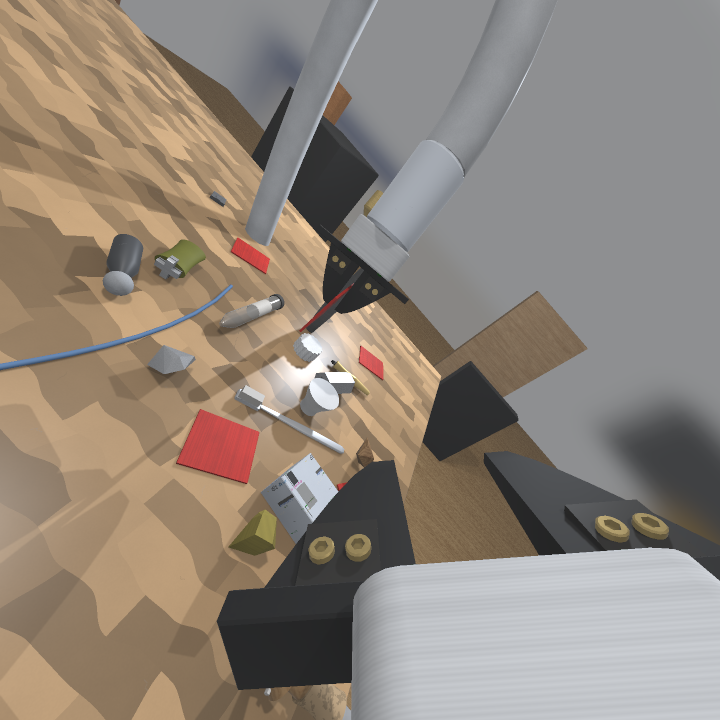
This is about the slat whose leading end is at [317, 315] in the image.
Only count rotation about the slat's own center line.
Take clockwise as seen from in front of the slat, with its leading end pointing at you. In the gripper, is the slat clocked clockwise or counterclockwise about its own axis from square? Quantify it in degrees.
11 degrees clockwise
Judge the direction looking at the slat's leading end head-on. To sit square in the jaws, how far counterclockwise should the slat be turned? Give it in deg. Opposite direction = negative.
11
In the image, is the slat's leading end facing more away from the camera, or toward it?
Toward
